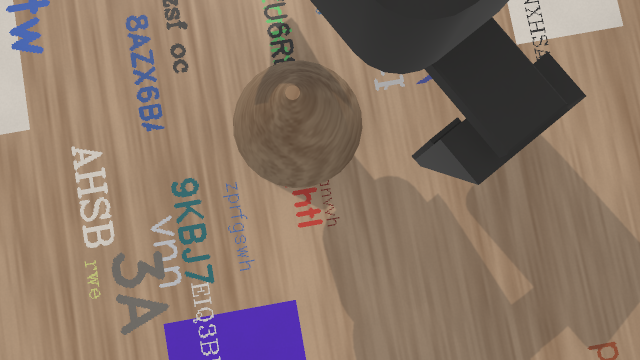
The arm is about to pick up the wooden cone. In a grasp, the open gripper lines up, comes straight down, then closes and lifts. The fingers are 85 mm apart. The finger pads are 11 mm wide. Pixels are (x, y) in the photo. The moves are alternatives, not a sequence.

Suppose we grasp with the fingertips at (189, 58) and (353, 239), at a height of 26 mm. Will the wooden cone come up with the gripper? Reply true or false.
false

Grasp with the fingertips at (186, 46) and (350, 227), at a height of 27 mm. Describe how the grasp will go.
It slips out as the fingers close.

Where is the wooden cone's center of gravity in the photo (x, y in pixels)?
(296, 116)
